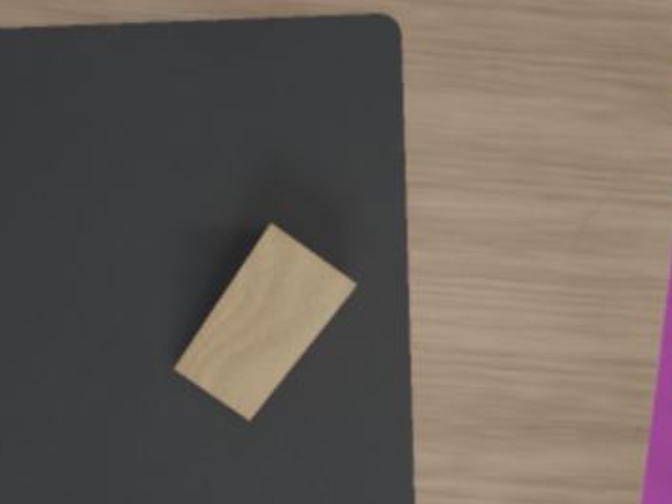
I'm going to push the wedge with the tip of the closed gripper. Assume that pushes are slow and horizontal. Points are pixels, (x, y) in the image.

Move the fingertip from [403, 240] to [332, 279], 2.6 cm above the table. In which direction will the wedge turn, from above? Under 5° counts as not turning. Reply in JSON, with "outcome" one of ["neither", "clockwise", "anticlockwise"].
{"outcome": "neither"}
